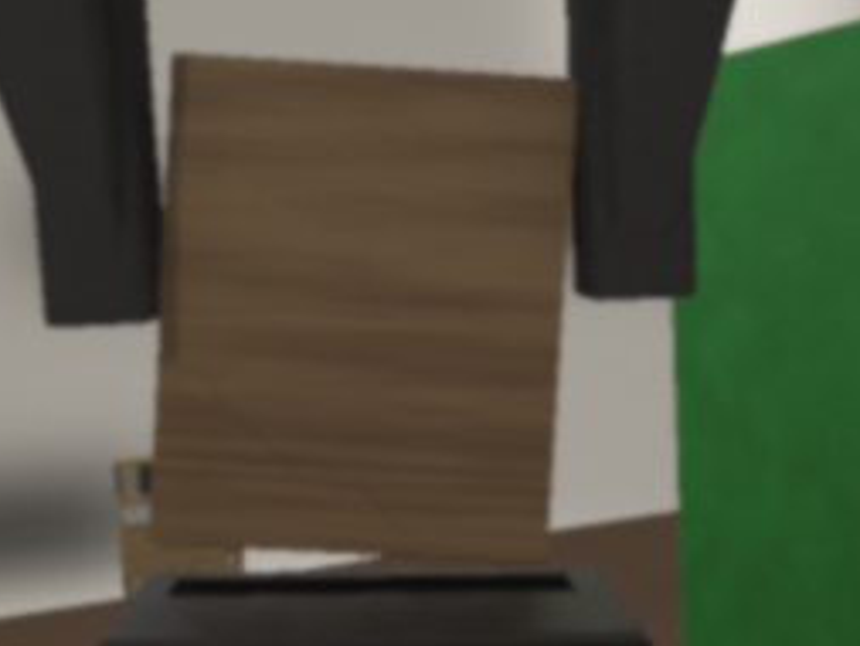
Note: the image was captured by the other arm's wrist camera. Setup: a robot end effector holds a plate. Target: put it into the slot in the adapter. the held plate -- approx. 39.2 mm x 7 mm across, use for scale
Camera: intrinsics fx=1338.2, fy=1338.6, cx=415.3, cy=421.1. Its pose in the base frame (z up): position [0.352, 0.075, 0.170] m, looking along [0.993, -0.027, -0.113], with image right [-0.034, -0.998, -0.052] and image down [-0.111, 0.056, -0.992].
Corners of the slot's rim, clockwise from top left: [176, 578], [565, 572], [577, 590], [165, 597]
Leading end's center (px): [349, 549]
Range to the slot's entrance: 13.5 cm
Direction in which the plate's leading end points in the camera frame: [-0.06, 1.00, 0.05]

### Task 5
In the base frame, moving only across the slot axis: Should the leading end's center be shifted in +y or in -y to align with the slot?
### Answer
-y

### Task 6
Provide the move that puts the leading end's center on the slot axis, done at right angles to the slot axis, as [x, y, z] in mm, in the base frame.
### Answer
[-1.0, -2.2, -0.1]

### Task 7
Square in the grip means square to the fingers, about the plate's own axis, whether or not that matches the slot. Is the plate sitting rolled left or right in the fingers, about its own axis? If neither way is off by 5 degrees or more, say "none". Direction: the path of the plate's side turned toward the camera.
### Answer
none
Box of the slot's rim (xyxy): [165, 572, 577, 597]
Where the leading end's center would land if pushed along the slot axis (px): [349, 582]
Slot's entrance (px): [372, 584]
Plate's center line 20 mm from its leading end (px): [360, 350]

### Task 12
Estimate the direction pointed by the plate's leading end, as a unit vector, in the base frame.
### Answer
[-0.06, 0.11, -0.99]

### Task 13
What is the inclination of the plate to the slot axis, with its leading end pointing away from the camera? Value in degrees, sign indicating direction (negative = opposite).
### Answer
-3

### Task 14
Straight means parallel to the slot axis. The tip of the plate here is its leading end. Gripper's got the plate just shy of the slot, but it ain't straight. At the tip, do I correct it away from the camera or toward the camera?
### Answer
Away
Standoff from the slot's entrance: 3.4 mm

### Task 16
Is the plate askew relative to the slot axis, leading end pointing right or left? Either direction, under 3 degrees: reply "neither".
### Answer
Left

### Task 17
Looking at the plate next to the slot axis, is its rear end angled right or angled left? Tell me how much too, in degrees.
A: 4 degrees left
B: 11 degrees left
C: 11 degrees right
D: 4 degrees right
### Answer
D

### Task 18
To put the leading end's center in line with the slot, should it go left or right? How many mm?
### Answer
Right, 2.2 mm
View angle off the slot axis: 77 degrees
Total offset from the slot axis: 2.5 mm
